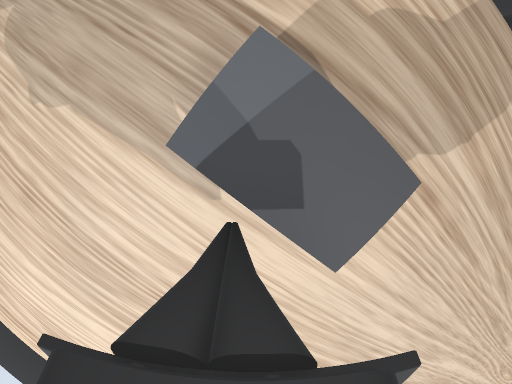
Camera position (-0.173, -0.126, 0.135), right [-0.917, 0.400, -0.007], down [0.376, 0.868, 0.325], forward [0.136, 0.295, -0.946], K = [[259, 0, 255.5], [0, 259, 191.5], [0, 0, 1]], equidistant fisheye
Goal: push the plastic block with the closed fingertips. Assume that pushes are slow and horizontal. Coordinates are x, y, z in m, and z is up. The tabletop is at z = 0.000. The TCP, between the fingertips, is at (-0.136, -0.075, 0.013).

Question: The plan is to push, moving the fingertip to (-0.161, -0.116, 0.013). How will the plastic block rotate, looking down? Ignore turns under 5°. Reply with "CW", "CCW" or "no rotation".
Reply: CW

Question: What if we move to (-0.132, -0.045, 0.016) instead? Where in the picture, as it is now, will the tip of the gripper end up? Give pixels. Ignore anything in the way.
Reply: (249, 274)

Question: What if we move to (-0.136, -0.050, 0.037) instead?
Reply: (250, 290)
